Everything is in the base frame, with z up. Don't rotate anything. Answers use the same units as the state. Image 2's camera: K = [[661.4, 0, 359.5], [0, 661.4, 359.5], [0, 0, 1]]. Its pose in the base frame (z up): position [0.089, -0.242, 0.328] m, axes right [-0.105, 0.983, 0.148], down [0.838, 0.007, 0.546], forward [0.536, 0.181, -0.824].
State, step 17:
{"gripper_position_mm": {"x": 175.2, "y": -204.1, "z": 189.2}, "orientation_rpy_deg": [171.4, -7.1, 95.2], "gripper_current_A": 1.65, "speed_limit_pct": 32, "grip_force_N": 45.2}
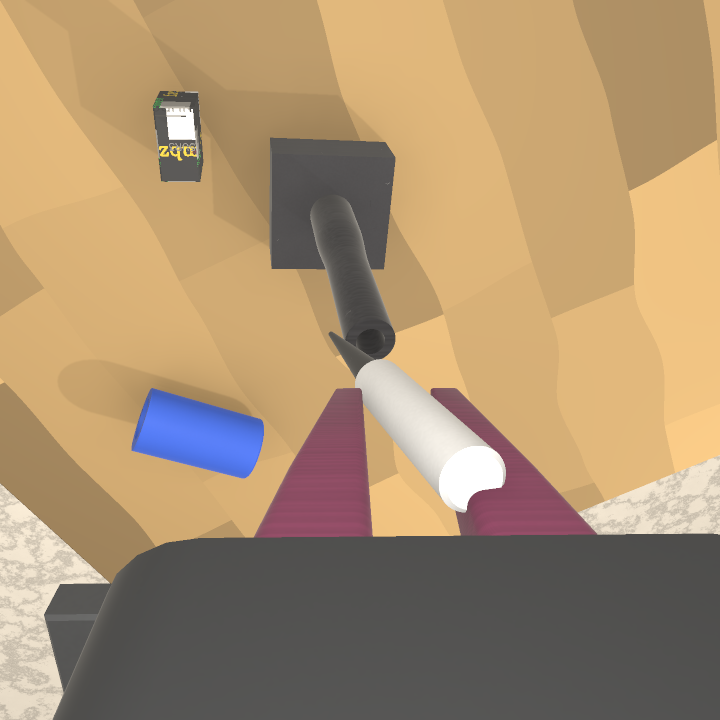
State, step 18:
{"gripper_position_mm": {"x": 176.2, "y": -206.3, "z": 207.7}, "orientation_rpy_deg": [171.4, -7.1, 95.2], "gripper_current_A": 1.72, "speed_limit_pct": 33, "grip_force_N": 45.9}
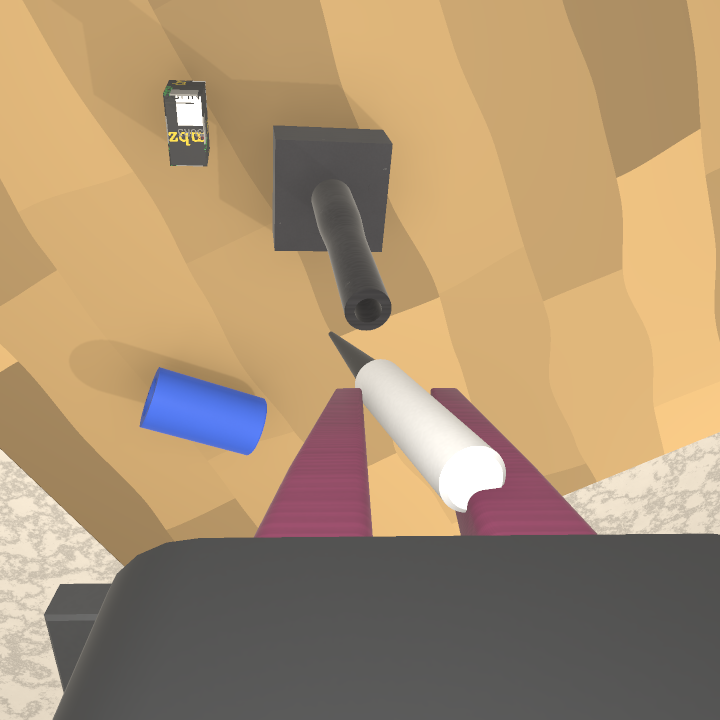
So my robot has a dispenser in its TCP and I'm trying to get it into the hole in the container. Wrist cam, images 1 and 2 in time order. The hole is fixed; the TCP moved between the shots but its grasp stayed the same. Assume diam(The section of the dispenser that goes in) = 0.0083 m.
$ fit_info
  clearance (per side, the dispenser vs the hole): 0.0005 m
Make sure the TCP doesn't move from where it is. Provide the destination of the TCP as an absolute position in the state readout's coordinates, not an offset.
{"x": 176.2, "y": -206.3, "z": 207.7}
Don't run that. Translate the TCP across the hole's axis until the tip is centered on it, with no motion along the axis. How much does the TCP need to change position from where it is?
{"x": 1.8, "y": 15.0, "z": 0.0}
